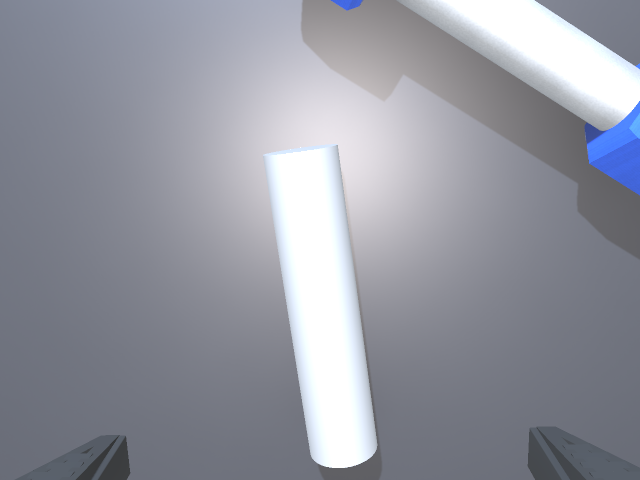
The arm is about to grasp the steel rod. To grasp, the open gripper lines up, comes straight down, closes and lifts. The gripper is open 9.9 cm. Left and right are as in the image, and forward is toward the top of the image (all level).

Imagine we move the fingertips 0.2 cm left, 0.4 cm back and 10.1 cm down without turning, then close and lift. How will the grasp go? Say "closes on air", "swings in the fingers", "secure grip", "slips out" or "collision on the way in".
secure grip

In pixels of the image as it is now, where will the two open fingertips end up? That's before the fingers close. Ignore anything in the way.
(206, 325) and (442, 319)

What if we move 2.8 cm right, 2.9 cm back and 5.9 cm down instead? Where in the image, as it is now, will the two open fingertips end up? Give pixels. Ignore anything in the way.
(269, 433) and (547, 428)

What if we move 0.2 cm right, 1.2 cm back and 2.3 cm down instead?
(165, 446) and (505, 439)

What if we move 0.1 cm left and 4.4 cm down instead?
(172, 375) and (478, 368)
